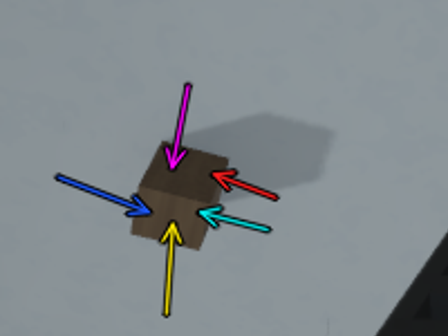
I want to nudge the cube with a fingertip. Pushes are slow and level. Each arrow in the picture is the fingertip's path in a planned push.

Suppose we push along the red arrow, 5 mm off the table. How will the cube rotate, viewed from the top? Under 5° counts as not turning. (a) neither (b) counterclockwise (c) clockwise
b
